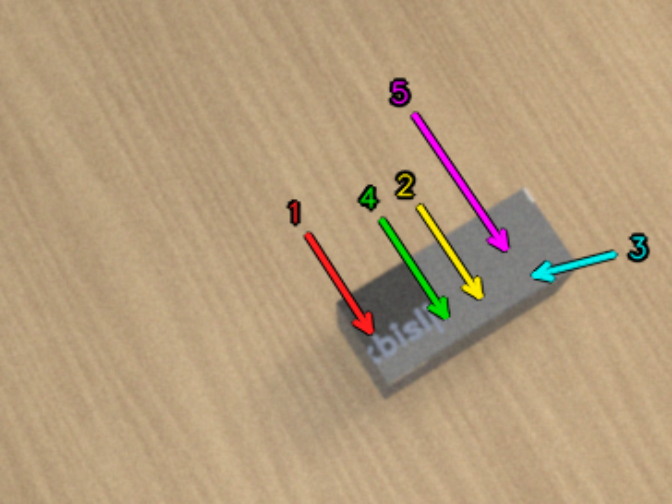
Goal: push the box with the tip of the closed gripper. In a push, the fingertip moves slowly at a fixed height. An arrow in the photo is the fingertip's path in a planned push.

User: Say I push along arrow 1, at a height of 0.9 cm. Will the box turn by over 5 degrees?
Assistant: Yes

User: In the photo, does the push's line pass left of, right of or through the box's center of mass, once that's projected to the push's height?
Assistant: Left of it

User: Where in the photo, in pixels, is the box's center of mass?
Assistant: (452, 297)

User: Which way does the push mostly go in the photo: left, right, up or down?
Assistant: down

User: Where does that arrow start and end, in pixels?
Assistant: From (308, 235) to (369, 331)
